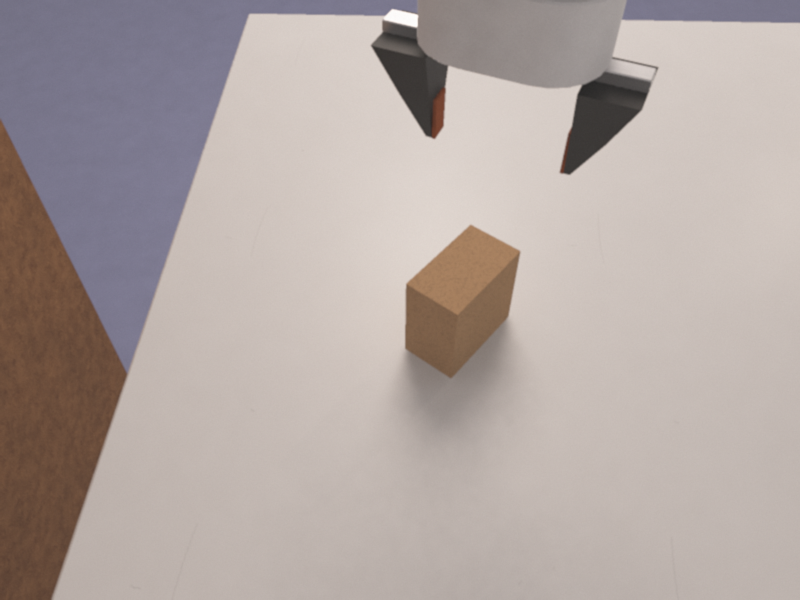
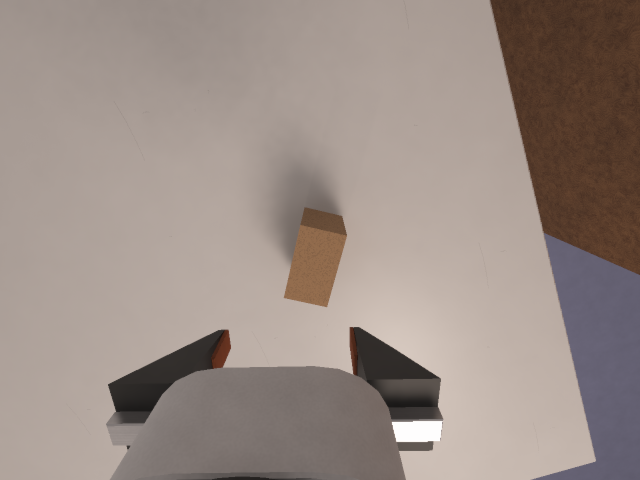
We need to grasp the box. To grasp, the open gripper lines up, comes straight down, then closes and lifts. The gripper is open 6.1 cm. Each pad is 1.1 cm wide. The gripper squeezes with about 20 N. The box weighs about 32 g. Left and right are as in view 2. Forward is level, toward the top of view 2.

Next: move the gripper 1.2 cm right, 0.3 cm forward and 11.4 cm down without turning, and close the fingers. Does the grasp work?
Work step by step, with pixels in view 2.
Open fingertips: (281, 253) and (352, 251)
Their height above the table: 2.9 cm
Way in: clear.
The fingers overlap it by 3.1 cm from their tips.
Width at the pads: 3.8 cm
Once gripped, the pads press on it about 15° from head-on.
Weight: about 32 g
Center of mass: (315, 253), 0.1 cm horizontally from the middle of where it's gripped
The pads can hold that.
Answer: Yes.
